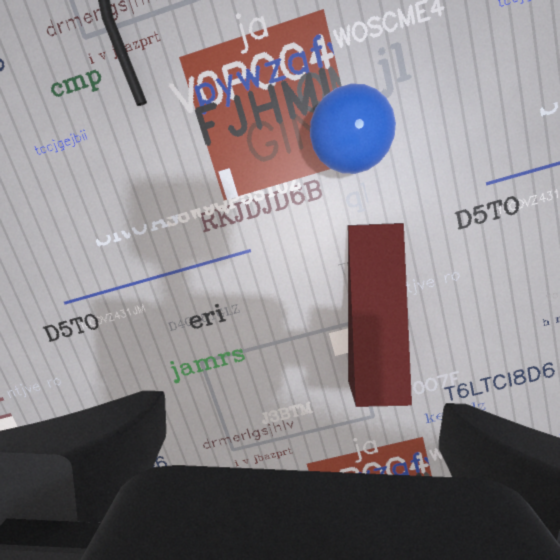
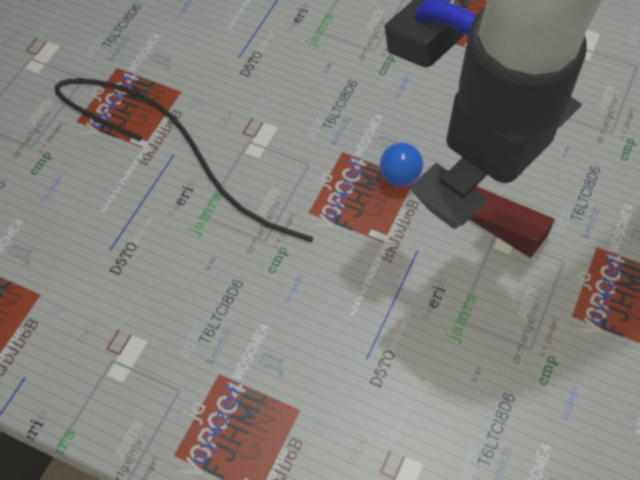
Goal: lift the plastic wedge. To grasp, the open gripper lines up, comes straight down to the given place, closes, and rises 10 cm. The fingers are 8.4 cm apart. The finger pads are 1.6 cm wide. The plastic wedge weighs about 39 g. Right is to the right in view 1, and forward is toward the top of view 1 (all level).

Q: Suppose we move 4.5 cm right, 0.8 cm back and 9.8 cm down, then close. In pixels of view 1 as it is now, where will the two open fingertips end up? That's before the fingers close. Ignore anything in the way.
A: (302, 327) and (455, 333)

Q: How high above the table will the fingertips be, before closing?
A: 1.0 cm

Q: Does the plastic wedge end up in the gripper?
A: Yes

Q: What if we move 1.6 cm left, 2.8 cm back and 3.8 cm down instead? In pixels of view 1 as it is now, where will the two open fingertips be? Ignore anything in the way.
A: (160, 420) and (360, 429)

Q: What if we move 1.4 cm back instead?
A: (168, 452) and (436, 464)

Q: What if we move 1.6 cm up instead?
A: (147, 448) and (464, 461)

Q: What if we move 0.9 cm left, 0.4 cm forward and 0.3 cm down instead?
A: (139, 396) and (409, 407)
